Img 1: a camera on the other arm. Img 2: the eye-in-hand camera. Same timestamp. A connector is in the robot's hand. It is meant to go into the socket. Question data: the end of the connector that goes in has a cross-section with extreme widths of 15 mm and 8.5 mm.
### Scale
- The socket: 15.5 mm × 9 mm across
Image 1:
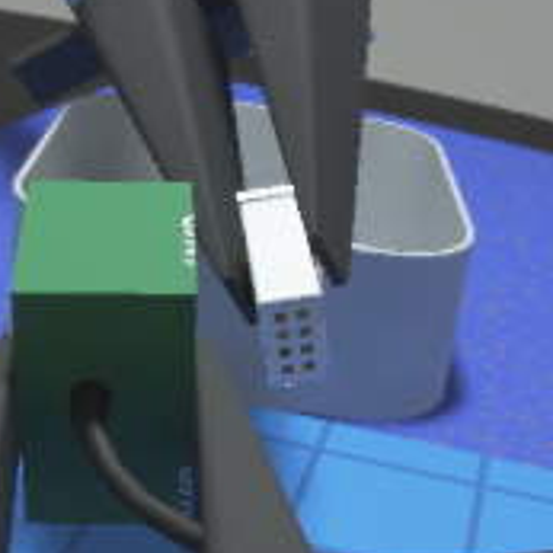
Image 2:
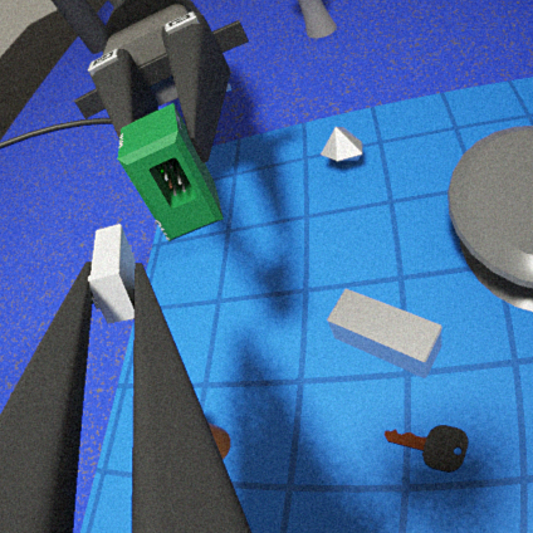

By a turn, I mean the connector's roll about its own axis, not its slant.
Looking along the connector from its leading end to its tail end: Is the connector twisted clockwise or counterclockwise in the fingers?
clockwise
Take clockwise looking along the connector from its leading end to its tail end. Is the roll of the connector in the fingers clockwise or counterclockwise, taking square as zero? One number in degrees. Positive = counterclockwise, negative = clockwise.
-19
